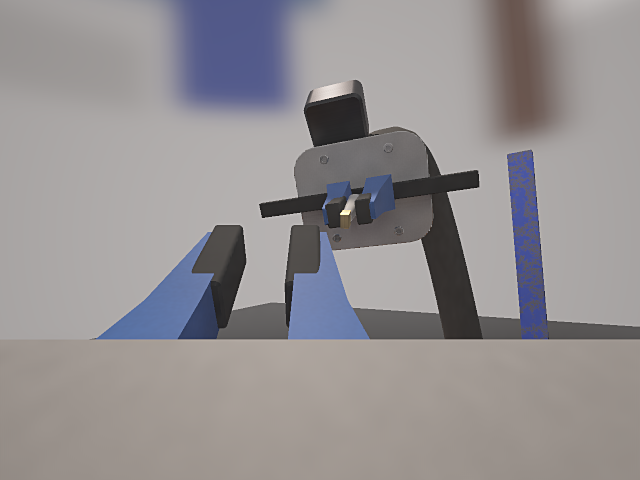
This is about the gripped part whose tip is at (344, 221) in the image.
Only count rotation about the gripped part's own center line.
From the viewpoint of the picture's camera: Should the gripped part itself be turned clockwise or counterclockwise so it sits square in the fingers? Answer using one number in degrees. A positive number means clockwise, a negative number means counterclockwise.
-9
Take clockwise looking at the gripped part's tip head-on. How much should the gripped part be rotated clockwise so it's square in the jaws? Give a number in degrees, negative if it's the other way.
-9
